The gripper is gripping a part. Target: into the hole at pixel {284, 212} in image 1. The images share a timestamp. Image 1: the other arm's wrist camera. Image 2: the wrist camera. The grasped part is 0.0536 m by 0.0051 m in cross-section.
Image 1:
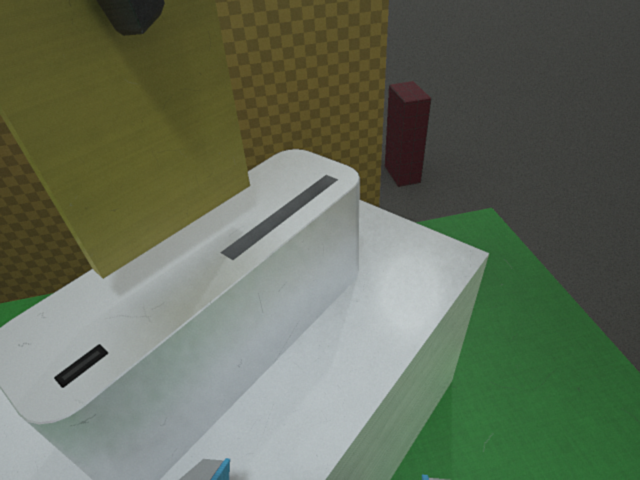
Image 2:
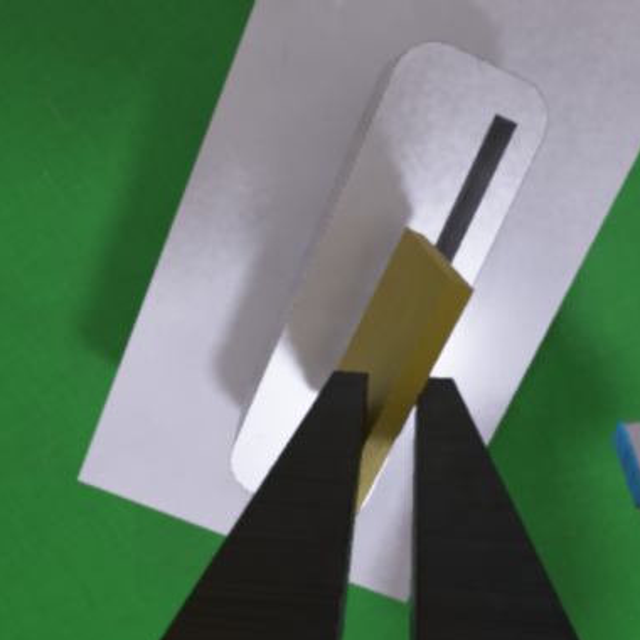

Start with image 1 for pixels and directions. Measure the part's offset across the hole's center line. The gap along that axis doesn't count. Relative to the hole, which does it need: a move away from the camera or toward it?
away

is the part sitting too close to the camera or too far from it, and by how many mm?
too close to the camera, 8.6 mm

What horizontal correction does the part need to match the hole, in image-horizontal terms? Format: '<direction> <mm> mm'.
right 33.7 mm

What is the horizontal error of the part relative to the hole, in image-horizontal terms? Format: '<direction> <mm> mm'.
left 33.7 mm

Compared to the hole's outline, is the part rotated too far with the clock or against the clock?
with

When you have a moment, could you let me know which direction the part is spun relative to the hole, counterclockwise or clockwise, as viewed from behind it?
Clockwise

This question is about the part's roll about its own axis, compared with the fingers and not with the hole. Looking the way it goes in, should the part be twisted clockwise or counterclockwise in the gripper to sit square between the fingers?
It should be twisted counterclockwise in the gripper.

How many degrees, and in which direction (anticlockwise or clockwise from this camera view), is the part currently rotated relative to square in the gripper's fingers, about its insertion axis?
23°, clockwise
